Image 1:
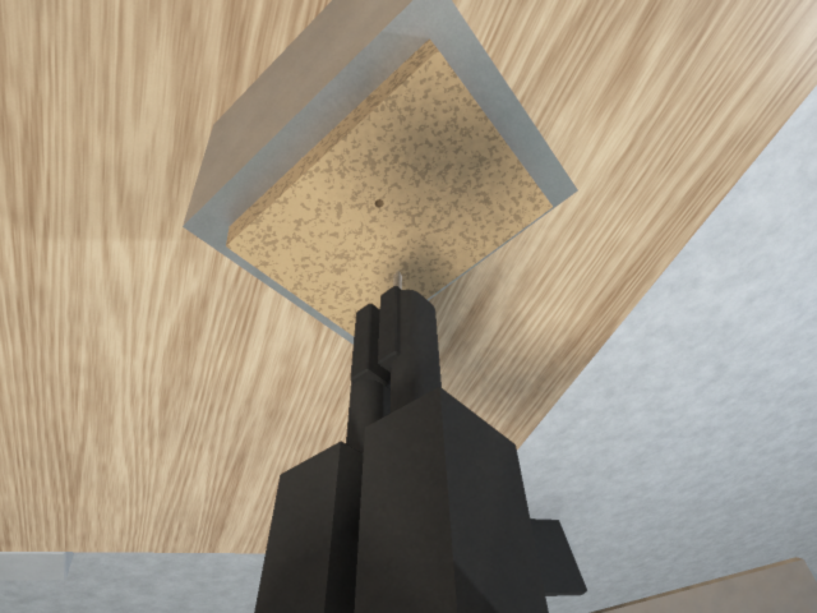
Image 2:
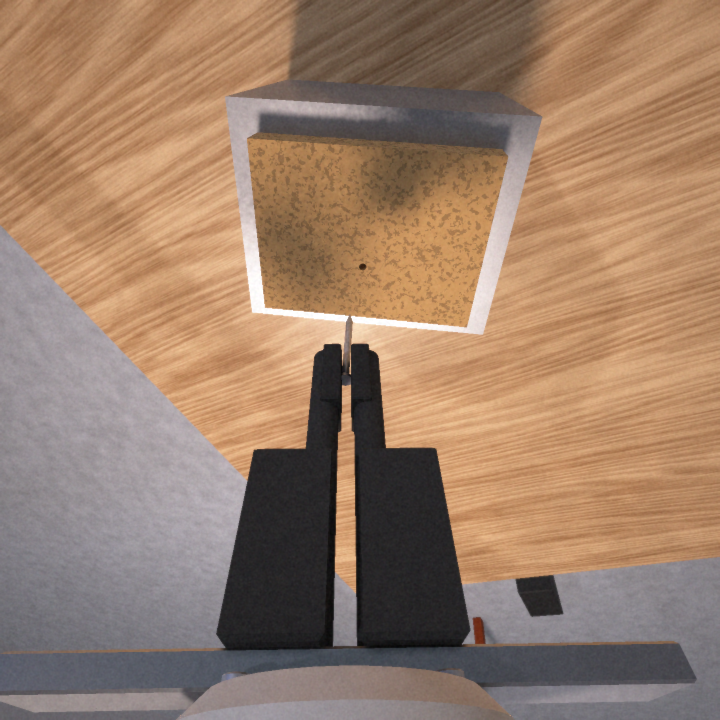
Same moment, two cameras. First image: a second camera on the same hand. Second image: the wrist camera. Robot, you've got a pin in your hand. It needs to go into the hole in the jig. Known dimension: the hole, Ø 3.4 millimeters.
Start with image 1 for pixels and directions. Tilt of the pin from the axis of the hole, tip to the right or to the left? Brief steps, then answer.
Tip at [398, 270]
10 mm back along its center line: [397, 288]
If it were straight, that would be at [403, 290]
The difference has a component of 5.4 px to the left
At about 3.43 px/mm, that's 5.4 / 3.43 = 1.6 mm
Its rear end leans asin(1.6 / 10) = 9° that way, so its tip points to the right
Final answer: Right

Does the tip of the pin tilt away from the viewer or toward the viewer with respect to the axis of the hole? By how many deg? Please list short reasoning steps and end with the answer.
Tip at [398, 270]
10 mm back along its center line: [397, 288]
If it were straight, that would be at [403, 290]
The difference has a component of 3.5 px toward the viewer
At about 2.65 px/mm, that's 3.5 / 2.65 = 1.3 mm
Its rear end leans asin(1.3 / 10) = 7° that way, so its tip points away from the viewer
Final answer: 7° away
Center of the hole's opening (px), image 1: [379, 203]
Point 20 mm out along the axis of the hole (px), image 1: [386, 232]
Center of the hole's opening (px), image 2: [362, 266]
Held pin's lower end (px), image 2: [350, 314]
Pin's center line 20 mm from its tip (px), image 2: [346, 353]
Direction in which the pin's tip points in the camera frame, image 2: [0.04, -0.74, 0.67]
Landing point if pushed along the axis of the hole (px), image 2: [361, 266]
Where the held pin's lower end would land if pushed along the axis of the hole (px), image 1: [380, 202]
